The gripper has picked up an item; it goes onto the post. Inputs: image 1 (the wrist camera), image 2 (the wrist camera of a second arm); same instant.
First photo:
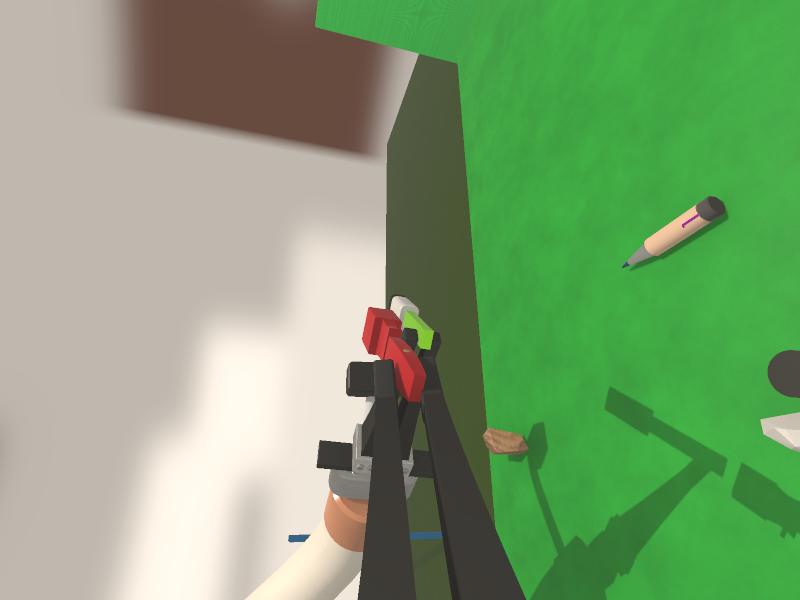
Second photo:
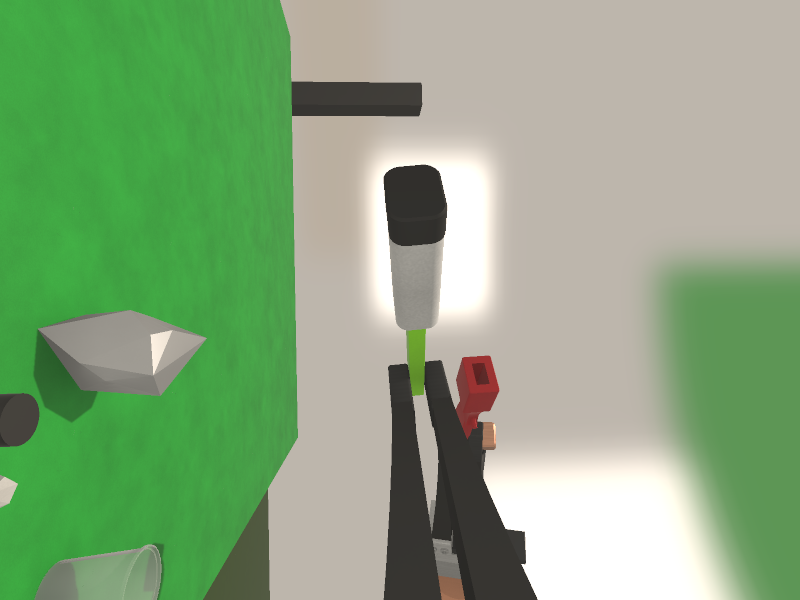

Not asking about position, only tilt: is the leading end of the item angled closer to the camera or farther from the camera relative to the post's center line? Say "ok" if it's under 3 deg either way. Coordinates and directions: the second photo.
farther

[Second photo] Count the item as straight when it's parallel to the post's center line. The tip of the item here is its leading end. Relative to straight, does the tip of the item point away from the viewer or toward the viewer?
away

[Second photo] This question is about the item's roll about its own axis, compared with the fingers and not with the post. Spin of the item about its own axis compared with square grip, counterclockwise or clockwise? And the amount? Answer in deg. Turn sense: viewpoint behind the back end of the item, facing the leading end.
15.1 deg clockwise

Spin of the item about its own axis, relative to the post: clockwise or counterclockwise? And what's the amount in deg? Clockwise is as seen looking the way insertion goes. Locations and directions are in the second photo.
0.5 deg clockwise

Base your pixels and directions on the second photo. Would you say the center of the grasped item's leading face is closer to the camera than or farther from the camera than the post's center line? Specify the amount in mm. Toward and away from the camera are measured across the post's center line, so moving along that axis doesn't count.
13.8 mm farther

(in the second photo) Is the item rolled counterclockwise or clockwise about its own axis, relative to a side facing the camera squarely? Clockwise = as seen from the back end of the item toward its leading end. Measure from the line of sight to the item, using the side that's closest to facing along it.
clockwise

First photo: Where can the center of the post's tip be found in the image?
[427, 339]

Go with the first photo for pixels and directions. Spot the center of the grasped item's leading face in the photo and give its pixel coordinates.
[377, 325]

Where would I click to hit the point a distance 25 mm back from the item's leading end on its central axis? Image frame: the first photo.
[387, 340]

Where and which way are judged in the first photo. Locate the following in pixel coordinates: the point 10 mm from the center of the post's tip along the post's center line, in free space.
[431, 344]

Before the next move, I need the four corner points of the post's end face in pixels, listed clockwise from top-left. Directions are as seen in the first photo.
[424, 329], [433, 331], [430, 349], [420, 348]

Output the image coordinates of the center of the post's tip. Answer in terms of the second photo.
[415, 383]

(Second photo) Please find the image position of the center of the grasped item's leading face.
[480, 373]

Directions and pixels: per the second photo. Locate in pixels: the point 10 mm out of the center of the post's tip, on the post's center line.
[415, 393]

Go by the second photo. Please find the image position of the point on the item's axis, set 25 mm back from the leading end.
[471, 398]

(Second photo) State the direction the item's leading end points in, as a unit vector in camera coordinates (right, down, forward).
[0.05, -0.63, -0.77]

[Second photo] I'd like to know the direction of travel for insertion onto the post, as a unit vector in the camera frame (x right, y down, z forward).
[-0.03, -0.57, -0.82]

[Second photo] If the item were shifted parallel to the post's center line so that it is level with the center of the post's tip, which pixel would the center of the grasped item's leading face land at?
[482, 365]

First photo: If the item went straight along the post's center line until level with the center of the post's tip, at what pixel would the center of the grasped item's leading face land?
[375, 322]

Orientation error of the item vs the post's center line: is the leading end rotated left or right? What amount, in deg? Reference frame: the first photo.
4.2 deg left
